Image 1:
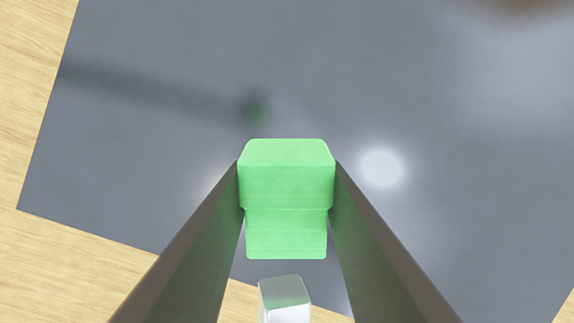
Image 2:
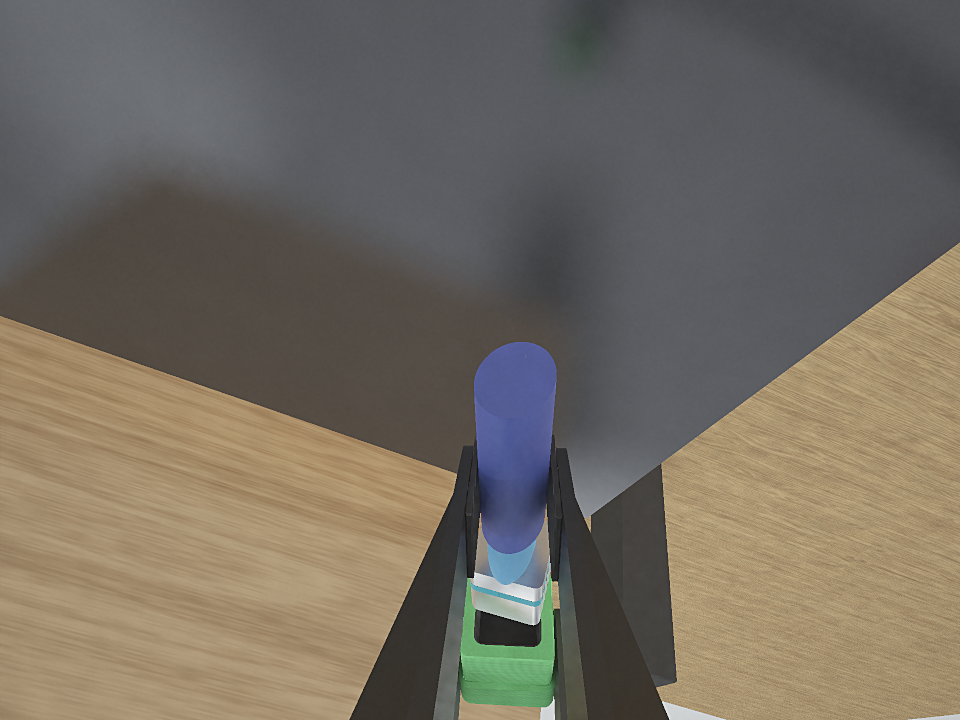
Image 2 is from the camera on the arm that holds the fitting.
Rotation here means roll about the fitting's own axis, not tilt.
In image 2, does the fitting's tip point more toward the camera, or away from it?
away

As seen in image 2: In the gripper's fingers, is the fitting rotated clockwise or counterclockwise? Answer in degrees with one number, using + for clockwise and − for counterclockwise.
13

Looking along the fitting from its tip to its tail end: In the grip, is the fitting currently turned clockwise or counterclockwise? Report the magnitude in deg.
13° counterclockwise
